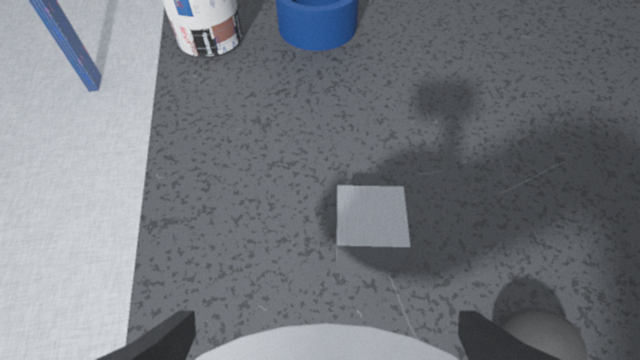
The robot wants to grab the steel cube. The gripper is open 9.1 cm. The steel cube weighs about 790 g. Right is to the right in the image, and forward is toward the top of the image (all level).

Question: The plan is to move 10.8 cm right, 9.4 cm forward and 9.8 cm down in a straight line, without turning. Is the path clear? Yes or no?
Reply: No
